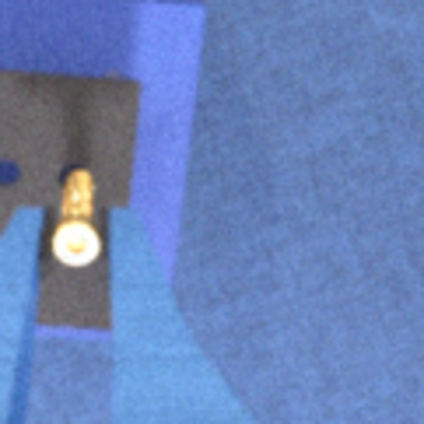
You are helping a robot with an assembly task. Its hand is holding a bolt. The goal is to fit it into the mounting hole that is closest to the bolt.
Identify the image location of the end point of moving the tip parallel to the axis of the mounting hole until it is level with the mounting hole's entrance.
(79,176)
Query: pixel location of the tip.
(79,182)
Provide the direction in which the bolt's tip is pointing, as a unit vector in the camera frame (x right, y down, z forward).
[-0.02, -0.33, 0.94]
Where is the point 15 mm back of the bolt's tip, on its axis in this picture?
(77,211)
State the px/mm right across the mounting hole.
4.3
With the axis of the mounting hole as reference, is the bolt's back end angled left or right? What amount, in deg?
0°
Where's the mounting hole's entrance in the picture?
(74,178)
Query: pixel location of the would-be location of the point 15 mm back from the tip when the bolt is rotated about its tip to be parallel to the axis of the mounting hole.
(77,211)
